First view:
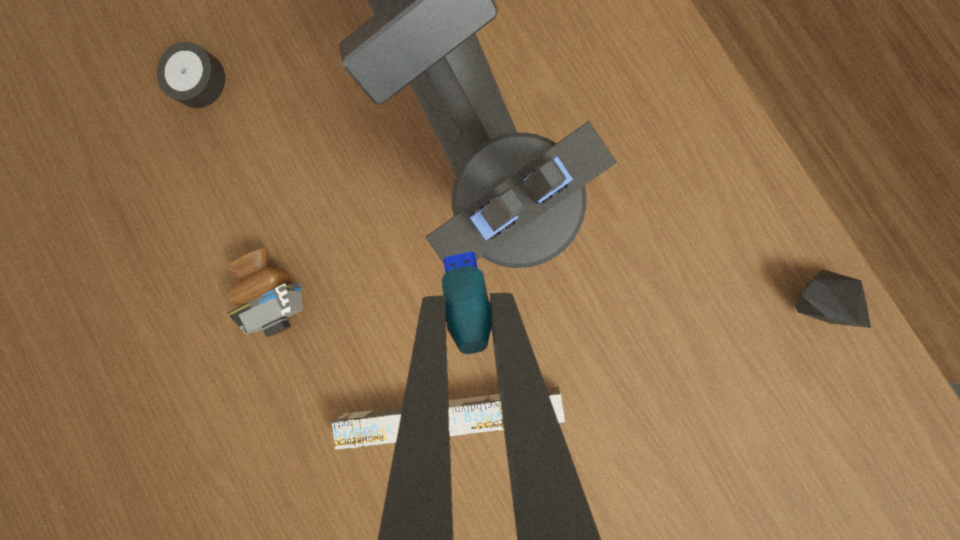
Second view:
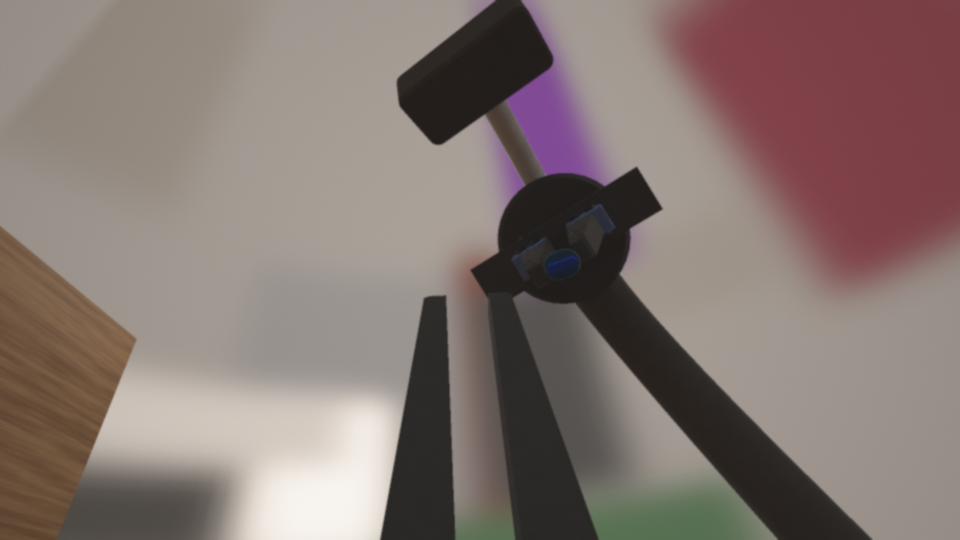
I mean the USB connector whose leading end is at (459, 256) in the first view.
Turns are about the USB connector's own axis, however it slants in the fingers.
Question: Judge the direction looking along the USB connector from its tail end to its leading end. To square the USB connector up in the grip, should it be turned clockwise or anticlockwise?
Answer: Clockwise
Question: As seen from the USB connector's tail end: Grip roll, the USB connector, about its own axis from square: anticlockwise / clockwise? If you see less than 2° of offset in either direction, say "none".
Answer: Anticlockwise
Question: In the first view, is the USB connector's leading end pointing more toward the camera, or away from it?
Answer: Away
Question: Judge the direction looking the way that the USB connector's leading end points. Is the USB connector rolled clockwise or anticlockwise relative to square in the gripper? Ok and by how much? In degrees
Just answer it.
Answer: Anticlockwise, 10°
